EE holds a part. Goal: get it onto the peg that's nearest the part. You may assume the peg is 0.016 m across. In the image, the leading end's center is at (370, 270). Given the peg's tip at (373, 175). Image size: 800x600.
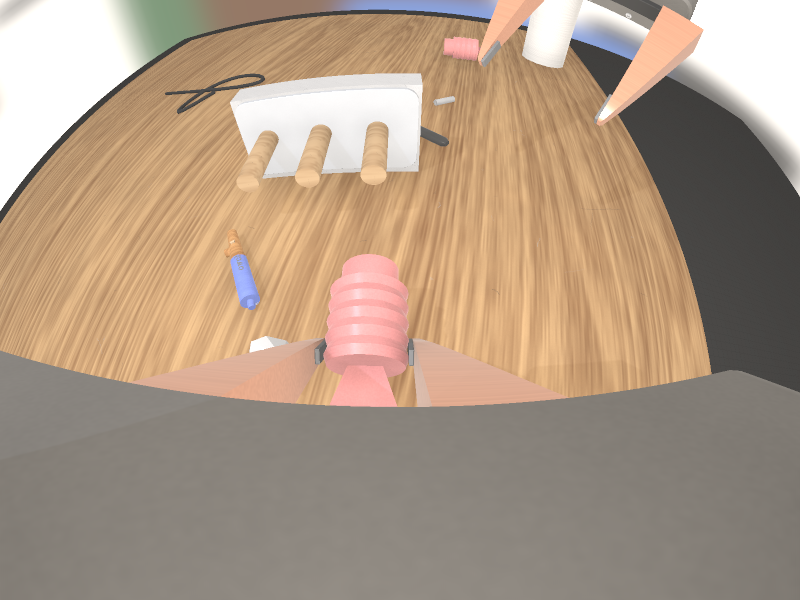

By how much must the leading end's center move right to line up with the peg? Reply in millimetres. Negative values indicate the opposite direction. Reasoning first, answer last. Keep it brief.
Leading end at (370, 270), peg at (373, 175)
Gap along the axis ≈ 69.8 mm
Pushed straight on, it lands at (376, 178)
Its miss has a component of 3.6 px right
Scale that way ≈ 1.63 px/mm
Offset = 3.6 / 1.63 = 2.2 mm
So: -2.2
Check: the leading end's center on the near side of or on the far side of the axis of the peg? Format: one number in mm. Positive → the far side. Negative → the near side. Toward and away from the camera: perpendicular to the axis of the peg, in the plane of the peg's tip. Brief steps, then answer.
Leading end at (370, 270), peg at (373, 175)
Gap along the axis ≈ 69.8 mm
Pushed straight on, it lands at (376, 178)
Its miss has a component of 2.8 px to the far side
Scale that way ≈ 1.23 px/mm
Offset = 2.8 / 1.23 = 2.3 mm
So: 2.3
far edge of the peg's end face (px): (372, 184)
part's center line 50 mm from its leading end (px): (365, 369)
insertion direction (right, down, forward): [0.00, -0.87, 0.49]
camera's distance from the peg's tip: 20.9 cm
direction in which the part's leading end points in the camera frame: [0.00, -0.87, 0.49]
